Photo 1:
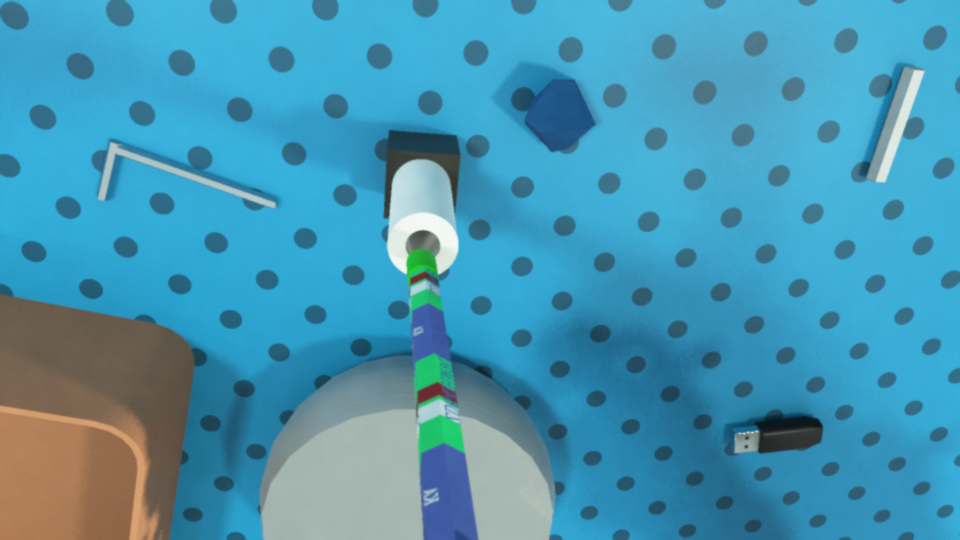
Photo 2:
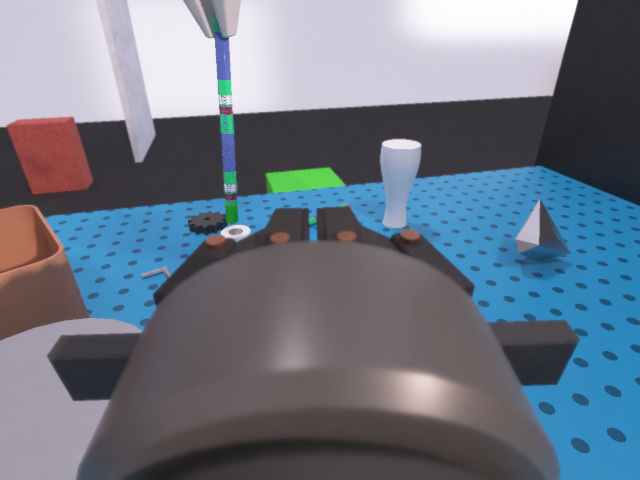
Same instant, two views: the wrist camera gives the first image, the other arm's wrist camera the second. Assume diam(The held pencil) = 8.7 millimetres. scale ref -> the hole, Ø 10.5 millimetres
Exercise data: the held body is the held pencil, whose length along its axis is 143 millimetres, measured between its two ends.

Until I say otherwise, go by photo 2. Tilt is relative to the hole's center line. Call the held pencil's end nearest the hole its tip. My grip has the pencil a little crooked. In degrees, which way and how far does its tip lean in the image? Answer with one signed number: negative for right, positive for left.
4°
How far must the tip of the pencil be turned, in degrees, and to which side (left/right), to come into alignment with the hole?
4 degrees, right
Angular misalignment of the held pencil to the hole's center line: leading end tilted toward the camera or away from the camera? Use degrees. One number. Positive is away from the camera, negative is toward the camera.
-1
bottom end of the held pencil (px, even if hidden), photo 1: (421, 261)
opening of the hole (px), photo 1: (423, 246)
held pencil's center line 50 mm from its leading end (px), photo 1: (429, 343)
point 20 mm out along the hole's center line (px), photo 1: (423, 275)
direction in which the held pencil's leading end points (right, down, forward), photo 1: [-0.11, -0.38, 0.92]
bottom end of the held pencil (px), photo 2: (232, 221)
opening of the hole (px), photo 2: (235, 231)
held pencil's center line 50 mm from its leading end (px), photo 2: (228, 151)
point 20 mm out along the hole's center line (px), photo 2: (232, 205)
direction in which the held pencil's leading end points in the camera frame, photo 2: [-0.05, 0.89, 0.45]
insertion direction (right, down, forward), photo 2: [0.01, 0.88, 0.48]
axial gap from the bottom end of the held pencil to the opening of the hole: 8 mm
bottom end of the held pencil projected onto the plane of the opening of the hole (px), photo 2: (233, 231)
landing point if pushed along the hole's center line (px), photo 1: (420, 250)
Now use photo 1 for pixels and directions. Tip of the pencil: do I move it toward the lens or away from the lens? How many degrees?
Toward the lens, 3°
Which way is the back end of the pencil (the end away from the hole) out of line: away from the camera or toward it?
Toward it
